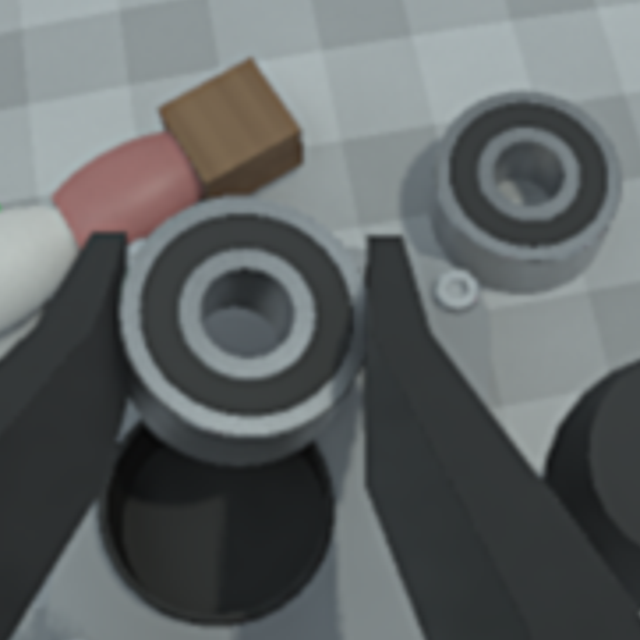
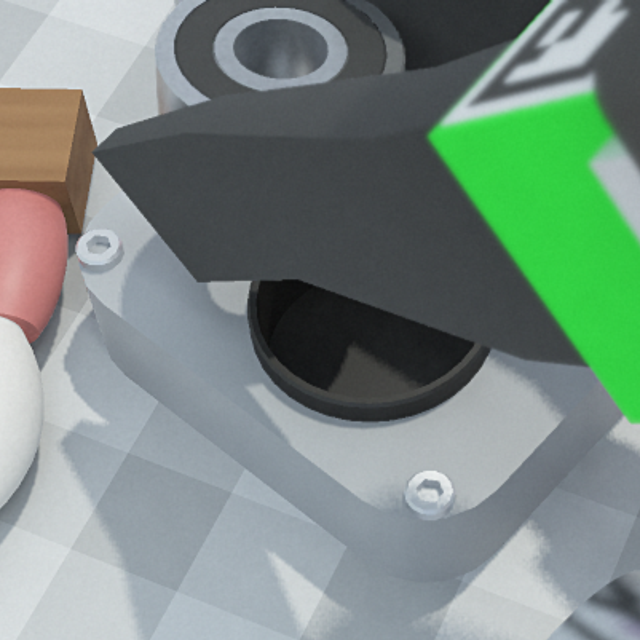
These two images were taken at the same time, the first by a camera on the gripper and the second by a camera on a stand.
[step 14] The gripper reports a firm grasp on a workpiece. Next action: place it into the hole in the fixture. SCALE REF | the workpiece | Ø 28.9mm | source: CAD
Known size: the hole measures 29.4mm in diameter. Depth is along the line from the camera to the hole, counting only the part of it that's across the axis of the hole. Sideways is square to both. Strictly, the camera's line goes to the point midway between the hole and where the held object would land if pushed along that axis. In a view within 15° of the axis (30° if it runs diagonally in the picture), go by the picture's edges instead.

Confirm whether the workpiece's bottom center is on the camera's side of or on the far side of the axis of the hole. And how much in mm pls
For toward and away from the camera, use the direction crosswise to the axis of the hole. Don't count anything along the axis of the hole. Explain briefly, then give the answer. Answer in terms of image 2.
Image 2: bottom at [278, 138], hole at [372, 299]
Image 1: bottom at [235, 350], hole at [214, 504]
Let g be the gap along the axis, d the offset away from image 2's camera, and s the offset to the right in image 2
s ≈ -9.3 mm
In image 2 it looks 20.3 mm out along the axis: 0.58 g + 0.82 d + 0.03 s = 20.3
In image 1 it looks 10.8 mm across the axis (right is positive): 0.97 d + 0.23 s = 10.8
Solving: g = 16.6 mm, d = 13.3 mm
=> Far side, 13.3 mm
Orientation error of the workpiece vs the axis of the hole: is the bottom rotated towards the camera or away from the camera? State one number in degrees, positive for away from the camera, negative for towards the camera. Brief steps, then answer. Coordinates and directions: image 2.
If it were straight, the workpiece would be seen about 41° from end-on
It's seen about 49° from end-on
Its rear end leans 49 - 41 = 8° away from the camera, so its bottom points towards the camera
=> -8
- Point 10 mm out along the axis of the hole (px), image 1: [206, 488]
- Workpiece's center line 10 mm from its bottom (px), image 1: [244, 323]
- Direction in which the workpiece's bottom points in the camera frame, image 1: [-0.17, 0.34, 0.93]
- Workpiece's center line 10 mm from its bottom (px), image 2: [280, 73]
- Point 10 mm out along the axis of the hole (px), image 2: [368, 251]
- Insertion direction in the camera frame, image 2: [0.02, 0.51, 0.86]
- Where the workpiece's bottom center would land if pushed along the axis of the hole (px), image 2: [290, 224]
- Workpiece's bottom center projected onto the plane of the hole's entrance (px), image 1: [246, 390]
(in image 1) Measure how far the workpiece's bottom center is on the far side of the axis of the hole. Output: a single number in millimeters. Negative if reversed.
13.2
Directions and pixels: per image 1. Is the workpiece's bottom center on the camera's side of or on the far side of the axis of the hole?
Far side
